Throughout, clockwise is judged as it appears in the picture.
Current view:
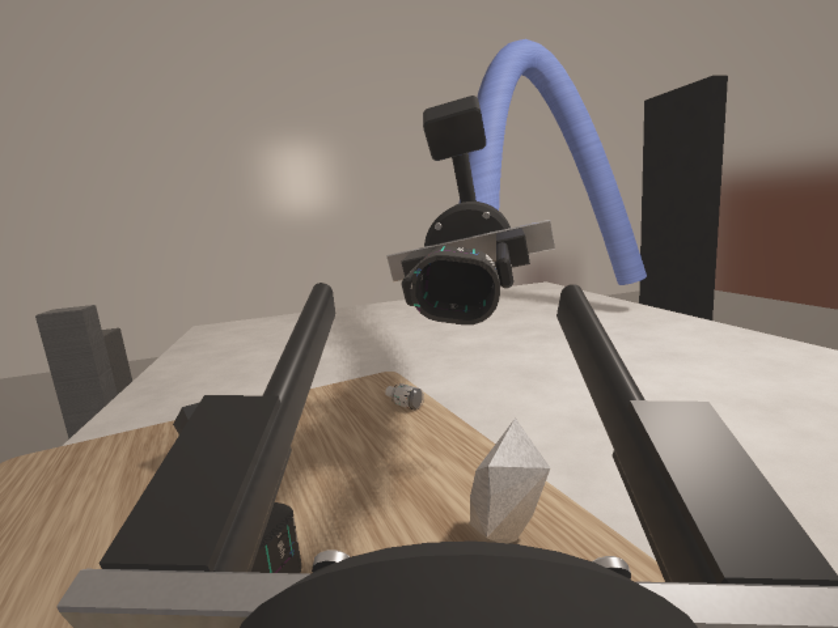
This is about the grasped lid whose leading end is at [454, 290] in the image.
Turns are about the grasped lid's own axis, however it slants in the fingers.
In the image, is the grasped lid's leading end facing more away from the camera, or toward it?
Toward
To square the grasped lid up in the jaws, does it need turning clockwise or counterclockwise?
Counterclockwise
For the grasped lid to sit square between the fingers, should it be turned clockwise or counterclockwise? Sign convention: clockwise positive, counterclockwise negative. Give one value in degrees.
-19
